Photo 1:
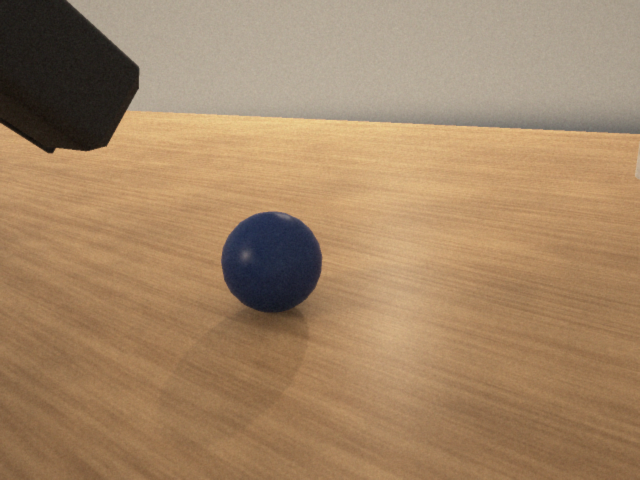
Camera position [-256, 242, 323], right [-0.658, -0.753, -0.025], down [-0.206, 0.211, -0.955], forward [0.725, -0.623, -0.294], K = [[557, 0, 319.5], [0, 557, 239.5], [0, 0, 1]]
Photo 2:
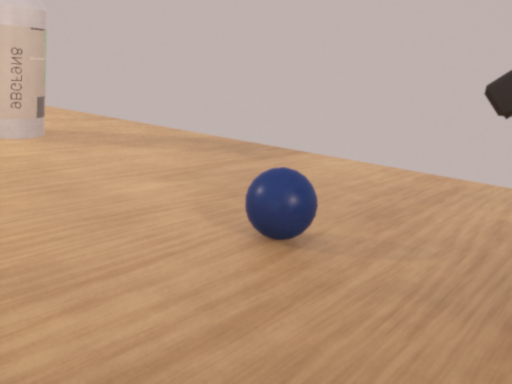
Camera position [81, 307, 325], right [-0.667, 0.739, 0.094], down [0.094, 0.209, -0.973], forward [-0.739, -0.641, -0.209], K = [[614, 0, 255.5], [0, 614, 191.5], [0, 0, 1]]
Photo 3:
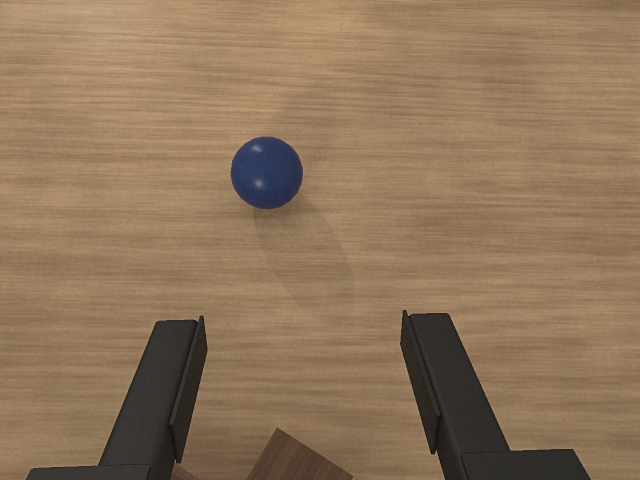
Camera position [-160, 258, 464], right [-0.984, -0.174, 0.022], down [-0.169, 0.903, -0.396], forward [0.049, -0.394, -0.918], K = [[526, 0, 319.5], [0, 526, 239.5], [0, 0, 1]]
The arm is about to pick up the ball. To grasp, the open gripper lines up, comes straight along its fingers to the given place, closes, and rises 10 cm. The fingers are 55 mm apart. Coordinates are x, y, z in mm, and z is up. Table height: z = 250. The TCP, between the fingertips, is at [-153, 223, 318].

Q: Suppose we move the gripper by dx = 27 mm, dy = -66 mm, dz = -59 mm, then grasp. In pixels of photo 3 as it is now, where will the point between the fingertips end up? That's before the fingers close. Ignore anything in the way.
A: [272, 205]

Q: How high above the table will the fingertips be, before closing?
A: 9 mm

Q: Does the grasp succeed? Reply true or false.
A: false

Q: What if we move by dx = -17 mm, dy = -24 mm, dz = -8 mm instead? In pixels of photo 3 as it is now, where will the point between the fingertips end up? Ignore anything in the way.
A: [371, 271]
